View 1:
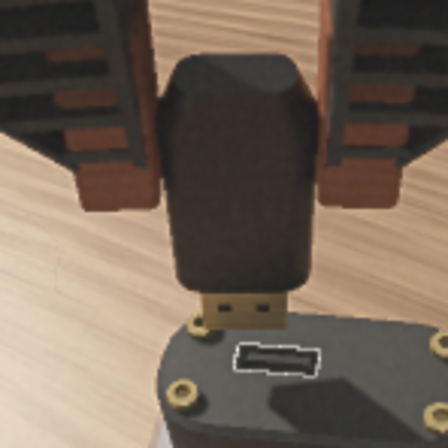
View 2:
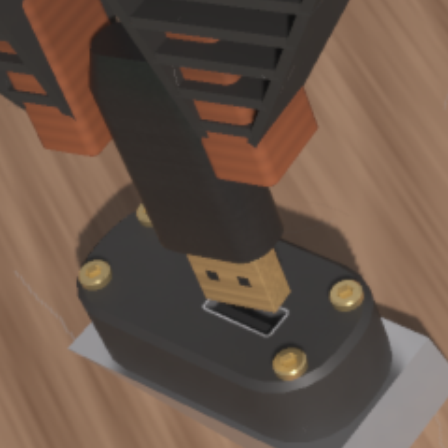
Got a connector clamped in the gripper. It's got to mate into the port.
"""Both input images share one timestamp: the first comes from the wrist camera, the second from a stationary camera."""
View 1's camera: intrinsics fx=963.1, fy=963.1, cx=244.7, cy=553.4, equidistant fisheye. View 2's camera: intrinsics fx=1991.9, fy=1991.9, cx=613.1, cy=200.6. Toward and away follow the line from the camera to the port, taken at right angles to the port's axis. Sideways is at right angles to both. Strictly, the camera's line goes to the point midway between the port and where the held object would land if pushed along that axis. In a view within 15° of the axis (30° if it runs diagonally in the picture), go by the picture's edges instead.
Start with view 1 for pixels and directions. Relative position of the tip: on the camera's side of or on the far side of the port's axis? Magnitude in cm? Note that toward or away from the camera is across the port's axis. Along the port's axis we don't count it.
far side, 0.3 cm
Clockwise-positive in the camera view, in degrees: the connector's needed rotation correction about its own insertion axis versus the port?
9°
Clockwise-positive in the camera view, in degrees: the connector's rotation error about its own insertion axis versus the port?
-9°
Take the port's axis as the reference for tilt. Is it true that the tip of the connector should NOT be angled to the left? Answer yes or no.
yes
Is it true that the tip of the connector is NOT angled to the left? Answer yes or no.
no
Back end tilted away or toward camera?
toward
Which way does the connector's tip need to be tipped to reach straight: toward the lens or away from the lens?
Toward the lens, by 5°.
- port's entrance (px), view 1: x=277, y=359
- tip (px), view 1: x=245, y=318
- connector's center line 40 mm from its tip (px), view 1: x=236, y=114
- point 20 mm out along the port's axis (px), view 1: x=265, y=268
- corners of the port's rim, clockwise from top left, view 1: x=239, y=344, x=319, y=350, x=315, y=375, x=234, y=368
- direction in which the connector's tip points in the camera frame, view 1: [0.02, 0.38, 0.93]
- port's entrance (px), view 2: x=245, y=309
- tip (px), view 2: x=248, y=295
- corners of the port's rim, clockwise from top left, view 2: x=223, y=284, x=287, y=312, x=268, y=336, x=203, y=307
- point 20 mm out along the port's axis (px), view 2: x=205, y=221
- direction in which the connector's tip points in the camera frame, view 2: [0.18, 0.73, 0.66]
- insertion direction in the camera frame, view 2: [0.14, 0.65, 0.75]
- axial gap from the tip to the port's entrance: 0.7 cm
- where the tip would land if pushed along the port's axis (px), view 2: x=262, y=327
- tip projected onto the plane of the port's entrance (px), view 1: x=250, y=350
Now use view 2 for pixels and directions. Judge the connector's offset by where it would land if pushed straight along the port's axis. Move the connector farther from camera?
Yes
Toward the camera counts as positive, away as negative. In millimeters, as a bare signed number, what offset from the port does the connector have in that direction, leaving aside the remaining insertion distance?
4
